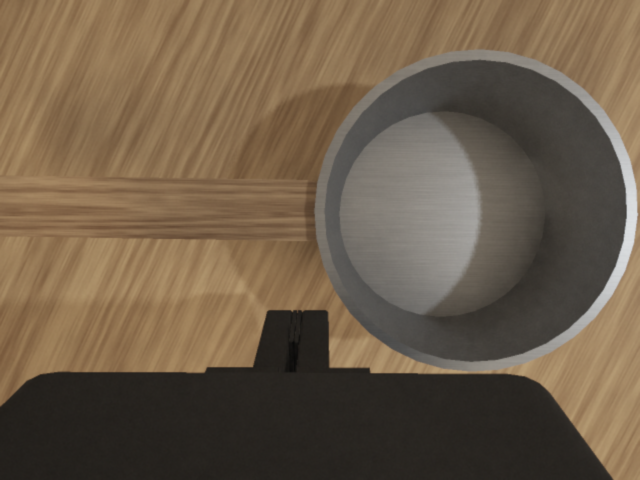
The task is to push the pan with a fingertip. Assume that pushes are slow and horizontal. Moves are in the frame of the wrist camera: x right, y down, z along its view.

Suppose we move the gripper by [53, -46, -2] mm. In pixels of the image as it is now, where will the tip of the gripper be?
[440, 211]

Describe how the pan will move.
It slides along with almost no turn.
